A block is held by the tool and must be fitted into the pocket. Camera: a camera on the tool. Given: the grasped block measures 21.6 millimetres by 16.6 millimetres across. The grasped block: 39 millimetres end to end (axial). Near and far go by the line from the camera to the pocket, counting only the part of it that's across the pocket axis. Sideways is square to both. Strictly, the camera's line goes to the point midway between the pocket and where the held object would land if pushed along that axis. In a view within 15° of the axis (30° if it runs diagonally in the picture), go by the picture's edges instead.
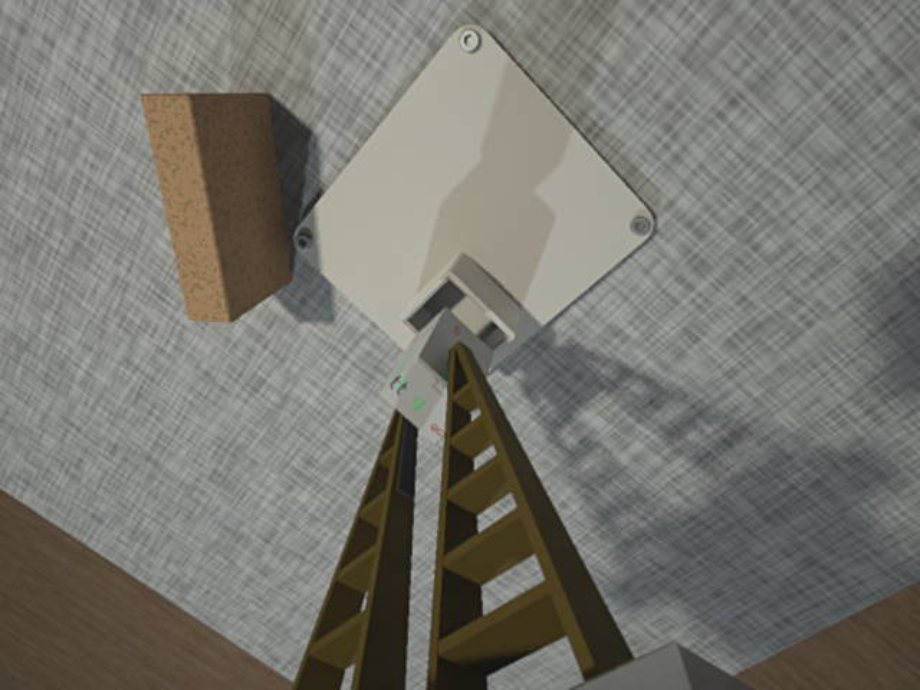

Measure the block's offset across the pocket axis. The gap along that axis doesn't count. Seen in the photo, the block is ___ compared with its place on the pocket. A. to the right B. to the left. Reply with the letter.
A
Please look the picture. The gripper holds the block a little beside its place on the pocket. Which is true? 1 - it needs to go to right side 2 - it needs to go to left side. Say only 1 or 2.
2
